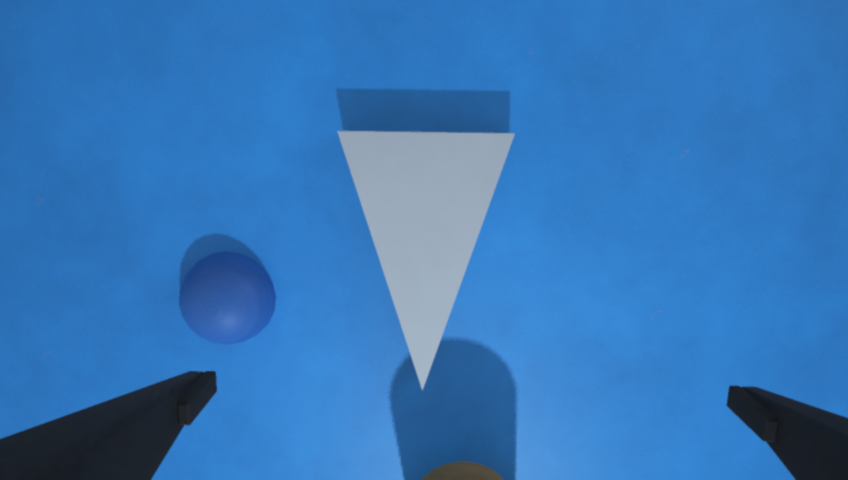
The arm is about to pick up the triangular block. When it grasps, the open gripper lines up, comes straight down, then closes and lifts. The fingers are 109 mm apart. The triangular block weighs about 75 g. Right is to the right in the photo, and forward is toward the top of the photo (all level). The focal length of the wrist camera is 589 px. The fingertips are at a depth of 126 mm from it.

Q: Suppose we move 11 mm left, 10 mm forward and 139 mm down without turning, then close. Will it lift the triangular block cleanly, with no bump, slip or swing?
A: No

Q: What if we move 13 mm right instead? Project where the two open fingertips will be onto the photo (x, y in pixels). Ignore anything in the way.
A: [277, 381] and [788, 395]
